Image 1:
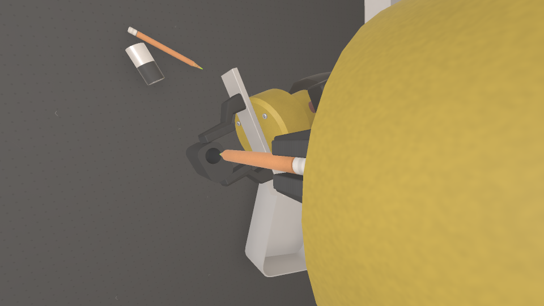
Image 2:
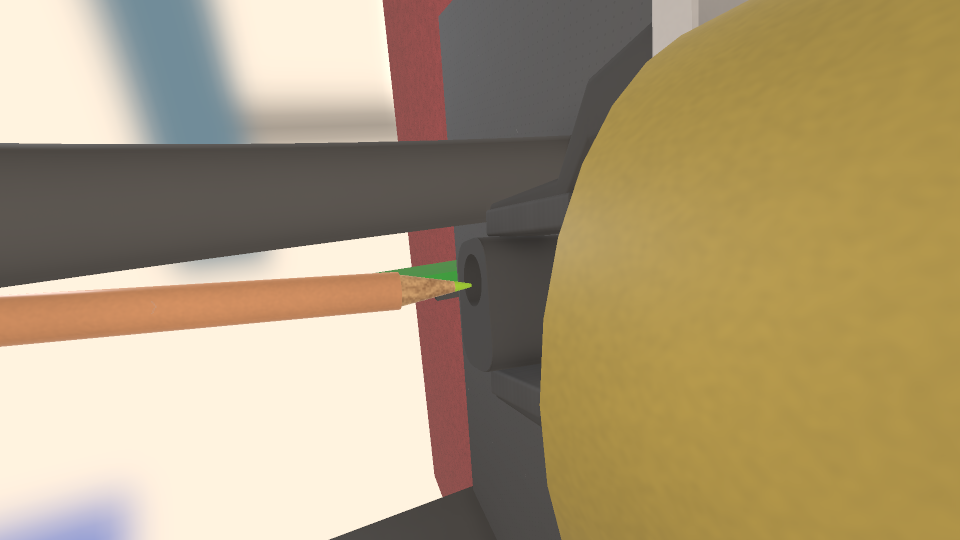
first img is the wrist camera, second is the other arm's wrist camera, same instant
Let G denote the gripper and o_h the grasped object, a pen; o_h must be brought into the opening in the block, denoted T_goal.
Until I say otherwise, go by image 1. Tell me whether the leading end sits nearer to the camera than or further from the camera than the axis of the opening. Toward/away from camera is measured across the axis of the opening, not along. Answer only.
further
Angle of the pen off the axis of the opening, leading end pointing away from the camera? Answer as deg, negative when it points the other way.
0
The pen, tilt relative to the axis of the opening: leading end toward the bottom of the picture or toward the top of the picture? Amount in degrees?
0°
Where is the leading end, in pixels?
(220, 154)
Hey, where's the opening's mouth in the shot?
(213, 155)
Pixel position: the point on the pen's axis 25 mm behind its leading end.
(232, 155)
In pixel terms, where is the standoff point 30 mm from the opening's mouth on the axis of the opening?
(227, 158)
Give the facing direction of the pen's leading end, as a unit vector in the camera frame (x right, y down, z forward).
[-0.53, -0.04, 0.85]
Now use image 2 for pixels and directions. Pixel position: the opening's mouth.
(472, 280)
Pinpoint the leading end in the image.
(470, 285)
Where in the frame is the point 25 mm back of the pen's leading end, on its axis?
(354, 294)
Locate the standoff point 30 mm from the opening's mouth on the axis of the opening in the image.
(338, 289)
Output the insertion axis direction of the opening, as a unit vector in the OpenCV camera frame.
[0.93, -0.06, 0.35]
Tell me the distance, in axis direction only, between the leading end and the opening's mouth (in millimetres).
2
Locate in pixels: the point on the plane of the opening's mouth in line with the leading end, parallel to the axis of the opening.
(479, 284)
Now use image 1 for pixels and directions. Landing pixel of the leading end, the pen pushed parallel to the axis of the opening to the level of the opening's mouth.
(219, 154)
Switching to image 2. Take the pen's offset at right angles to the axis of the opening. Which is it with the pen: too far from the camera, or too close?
Too close to the camera, 5 mm.
